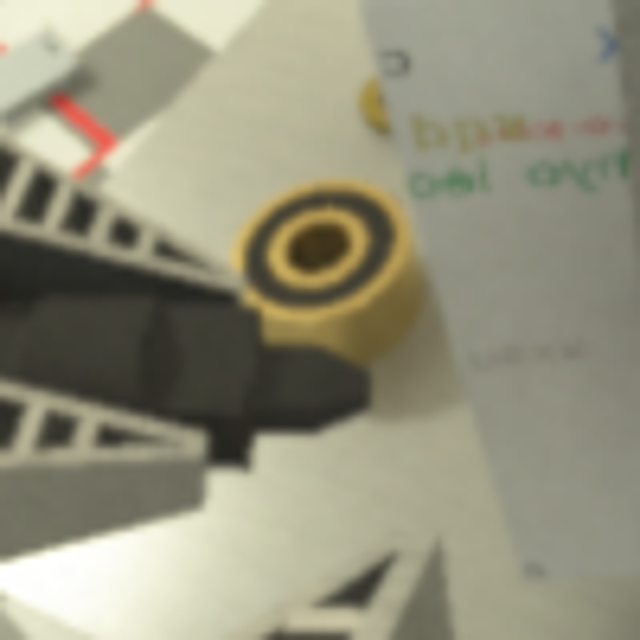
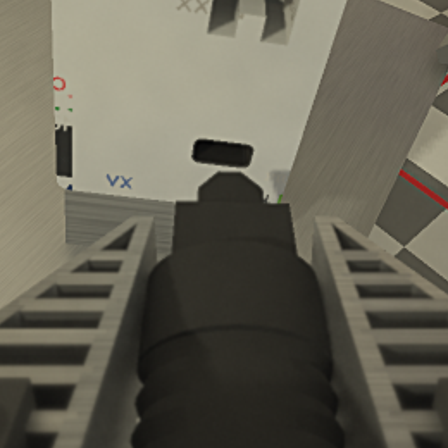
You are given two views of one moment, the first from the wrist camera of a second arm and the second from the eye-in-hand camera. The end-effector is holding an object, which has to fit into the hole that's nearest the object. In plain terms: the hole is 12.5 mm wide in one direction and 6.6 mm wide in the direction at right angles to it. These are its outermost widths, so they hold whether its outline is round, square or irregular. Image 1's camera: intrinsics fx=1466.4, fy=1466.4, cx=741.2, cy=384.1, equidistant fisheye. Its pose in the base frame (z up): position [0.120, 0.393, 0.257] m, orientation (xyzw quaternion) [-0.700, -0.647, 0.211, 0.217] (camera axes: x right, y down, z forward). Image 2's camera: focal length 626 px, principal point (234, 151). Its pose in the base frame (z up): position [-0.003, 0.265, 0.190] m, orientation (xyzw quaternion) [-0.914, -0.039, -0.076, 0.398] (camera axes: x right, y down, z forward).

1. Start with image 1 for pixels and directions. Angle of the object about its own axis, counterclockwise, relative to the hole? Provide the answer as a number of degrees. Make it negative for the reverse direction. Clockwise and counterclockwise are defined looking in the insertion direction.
6.7
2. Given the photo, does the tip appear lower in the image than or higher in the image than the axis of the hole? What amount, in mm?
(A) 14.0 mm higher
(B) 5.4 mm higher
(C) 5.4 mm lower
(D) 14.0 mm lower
B
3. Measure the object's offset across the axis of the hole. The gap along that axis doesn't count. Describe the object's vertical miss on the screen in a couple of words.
Too far up
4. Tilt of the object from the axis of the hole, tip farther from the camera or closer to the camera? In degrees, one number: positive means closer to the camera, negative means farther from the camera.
-8.3
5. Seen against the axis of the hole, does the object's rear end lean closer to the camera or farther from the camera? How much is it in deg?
8.3° closer
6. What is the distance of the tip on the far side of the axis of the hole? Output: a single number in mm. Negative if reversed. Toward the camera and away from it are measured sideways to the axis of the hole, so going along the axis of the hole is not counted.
-7.8
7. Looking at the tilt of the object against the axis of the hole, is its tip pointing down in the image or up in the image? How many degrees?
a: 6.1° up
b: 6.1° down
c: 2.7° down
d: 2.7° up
b
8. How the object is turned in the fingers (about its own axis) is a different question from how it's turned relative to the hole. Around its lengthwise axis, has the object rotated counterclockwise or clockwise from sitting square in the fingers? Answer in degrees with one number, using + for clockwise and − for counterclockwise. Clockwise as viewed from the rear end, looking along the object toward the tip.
2.9
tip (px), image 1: (371, 391)
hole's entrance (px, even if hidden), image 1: (505, 421)
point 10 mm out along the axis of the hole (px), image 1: (432, 427)
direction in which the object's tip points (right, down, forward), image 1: [0.98, 0.03, 0.18]
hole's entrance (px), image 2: (222, 153)
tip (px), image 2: (229, 176)
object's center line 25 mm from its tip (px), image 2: (232, 266)
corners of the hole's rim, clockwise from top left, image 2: (196, 139), (252, 146), (247, 167), (192, 160)
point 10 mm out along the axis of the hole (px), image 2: (221, 186)
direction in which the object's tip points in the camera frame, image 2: [-0.03, -0.54, 0.84]
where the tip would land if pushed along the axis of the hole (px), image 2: (229, 121)
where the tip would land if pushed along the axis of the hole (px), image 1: (495, 380)
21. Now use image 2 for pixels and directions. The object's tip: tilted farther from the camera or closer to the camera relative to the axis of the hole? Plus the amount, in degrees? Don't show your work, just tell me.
10.2° farther
